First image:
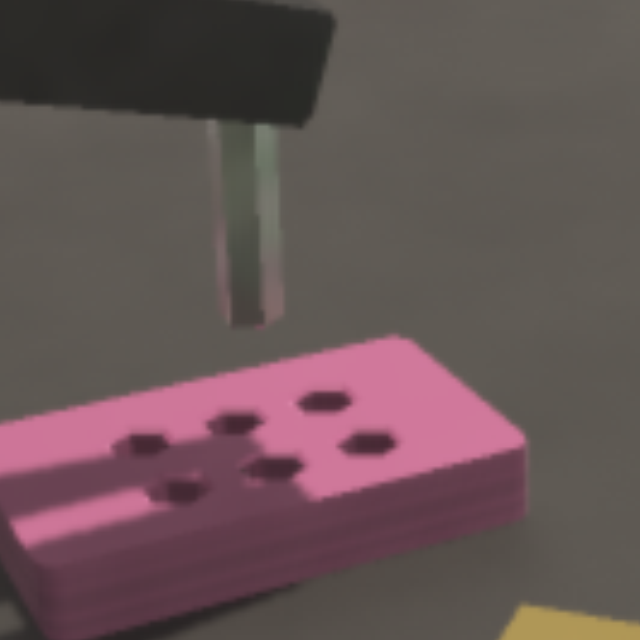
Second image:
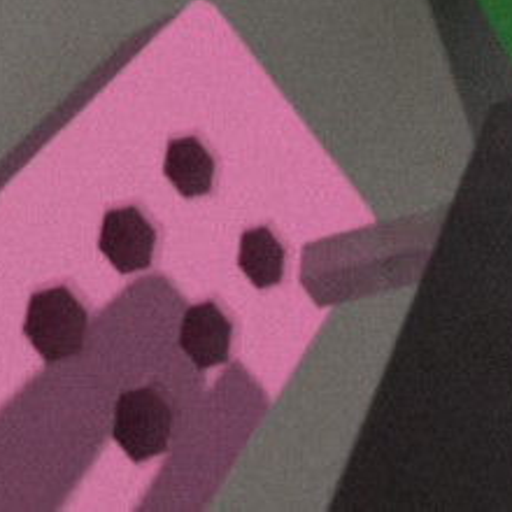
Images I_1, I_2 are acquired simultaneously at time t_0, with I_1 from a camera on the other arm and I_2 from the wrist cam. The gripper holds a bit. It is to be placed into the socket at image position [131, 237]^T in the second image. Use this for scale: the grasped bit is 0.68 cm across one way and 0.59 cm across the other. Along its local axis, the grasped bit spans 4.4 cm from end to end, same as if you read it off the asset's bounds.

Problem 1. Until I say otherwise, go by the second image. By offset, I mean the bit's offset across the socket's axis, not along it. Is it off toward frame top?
No
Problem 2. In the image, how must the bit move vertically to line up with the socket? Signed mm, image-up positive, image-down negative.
+9.2 mm
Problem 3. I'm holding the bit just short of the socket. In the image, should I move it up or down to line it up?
up
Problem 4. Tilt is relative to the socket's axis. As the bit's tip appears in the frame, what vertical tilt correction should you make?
Tip tilted down
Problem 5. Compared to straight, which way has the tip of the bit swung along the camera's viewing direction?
Toward the camera
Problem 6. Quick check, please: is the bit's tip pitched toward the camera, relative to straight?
Yes
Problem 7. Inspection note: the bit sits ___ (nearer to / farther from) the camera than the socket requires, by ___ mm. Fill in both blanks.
Farther from, 4.2 mm
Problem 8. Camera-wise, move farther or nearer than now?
Nearer
